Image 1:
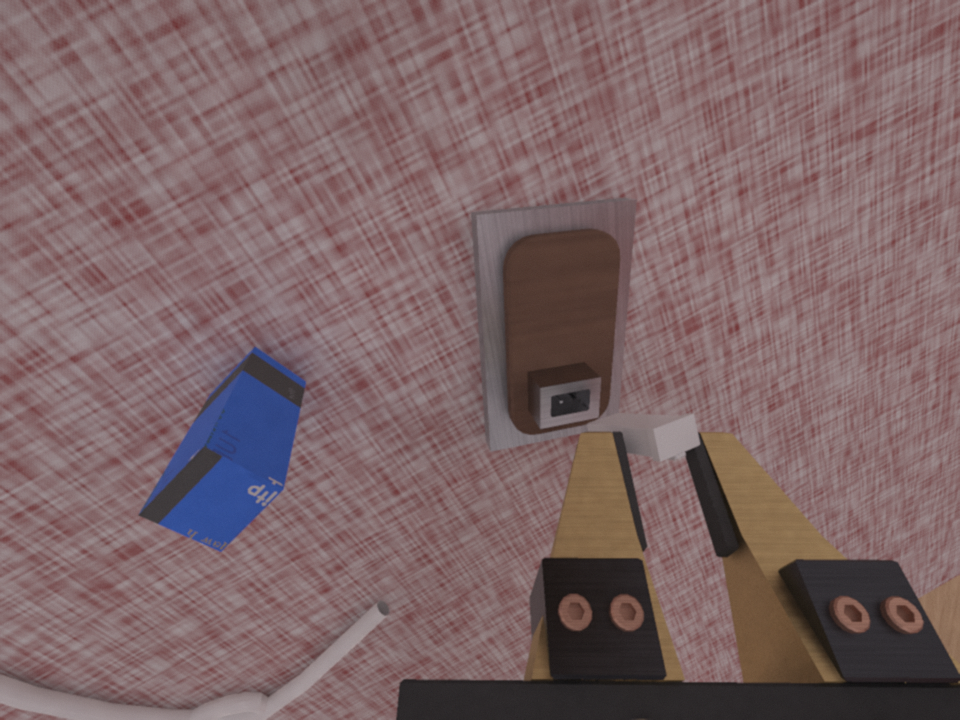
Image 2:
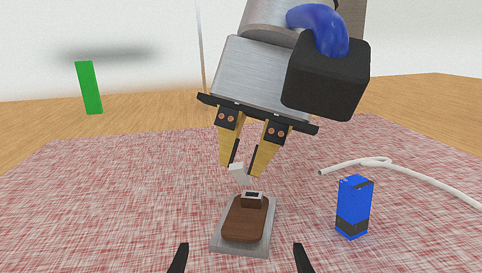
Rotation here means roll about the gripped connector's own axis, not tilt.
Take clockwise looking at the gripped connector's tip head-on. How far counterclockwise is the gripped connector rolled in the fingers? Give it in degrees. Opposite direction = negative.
-13.9
